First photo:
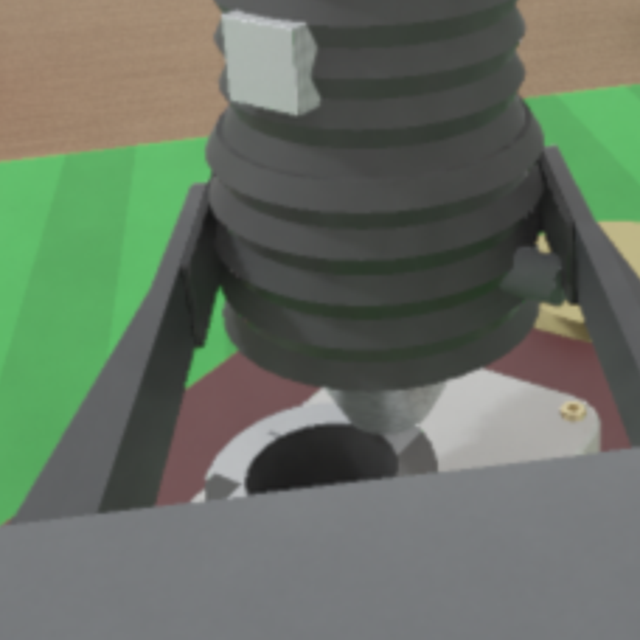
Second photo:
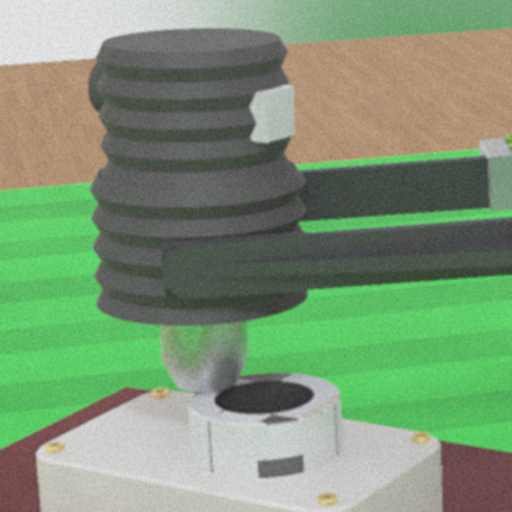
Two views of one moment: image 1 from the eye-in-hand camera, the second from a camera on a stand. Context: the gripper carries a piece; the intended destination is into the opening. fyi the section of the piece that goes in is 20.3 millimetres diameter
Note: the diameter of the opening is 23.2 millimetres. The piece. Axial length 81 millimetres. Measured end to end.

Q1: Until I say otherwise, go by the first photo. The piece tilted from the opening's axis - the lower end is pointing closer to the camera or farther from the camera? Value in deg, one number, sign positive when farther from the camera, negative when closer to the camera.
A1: 1.2
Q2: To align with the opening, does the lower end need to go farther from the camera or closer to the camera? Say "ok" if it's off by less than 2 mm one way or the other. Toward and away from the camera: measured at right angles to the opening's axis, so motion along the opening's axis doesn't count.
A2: closer
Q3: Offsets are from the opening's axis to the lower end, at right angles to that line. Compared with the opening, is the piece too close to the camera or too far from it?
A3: Too far
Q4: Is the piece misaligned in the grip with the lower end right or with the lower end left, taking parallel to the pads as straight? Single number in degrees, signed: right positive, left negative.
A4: -3.7
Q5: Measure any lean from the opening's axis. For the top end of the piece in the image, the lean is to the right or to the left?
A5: right
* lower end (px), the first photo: (388, 406)
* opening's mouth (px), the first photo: (321, 470)
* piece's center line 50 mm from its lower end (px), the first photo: (375, 121)
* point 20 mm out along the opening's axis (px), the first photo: (309, 357)
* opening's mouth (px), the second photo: (264, 397)
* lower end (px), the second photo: (206, 382)
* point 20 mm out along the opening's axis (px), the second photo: (259, 314)
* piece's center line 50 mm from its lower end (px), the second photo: (197, 173)
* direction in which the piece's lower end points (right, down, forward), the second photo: [0.01, 0.97, 0.22]
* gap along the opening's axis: 1 mm
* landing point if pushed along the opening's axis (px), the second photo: (206, 386)
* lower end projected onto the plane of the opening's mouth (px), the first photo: (388, 411)
